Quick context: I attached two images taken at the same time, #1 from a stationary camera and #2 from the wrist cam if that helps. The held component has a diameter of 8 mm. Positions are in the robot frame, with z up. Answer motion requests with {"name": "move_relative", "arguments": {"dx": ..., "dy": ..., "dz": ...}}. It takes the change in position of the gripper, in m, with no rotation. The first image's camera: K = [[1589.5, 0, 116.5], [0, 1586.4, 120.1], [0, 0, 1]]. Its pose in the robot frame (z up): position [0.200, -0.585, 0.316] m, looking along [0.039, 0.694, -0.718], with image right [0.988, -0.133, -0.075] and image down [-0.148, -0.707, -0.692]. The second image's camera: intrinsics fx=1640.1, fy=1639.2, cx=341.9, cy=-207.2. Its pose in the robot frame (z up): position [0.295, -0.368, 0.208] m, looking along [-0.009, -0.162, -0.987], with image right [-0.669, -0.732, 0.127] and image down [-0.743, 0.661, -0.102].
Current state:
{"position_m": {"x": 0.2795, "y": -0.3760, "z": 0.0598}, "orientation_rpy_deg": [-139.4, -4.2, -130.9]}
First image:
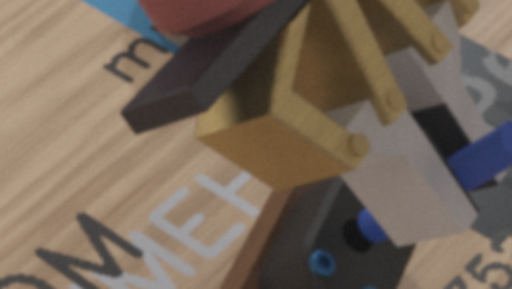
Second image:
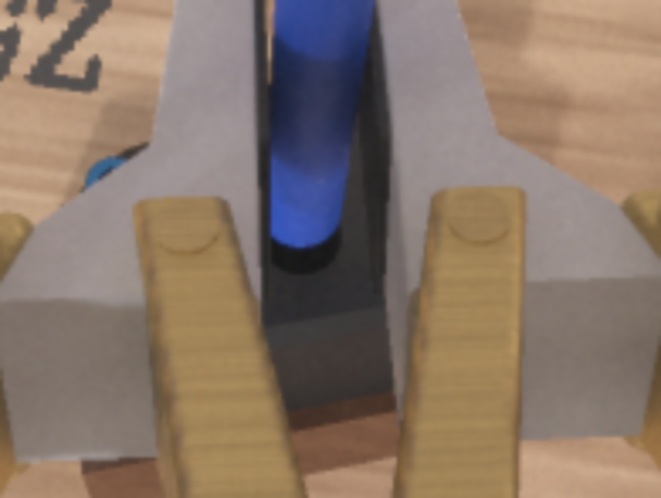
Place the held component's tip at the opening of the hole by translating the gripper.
{"name": "move_relative", "arguments": {"dx": -0.0030, "dy": 0.0019, "dz": -0.0053}}
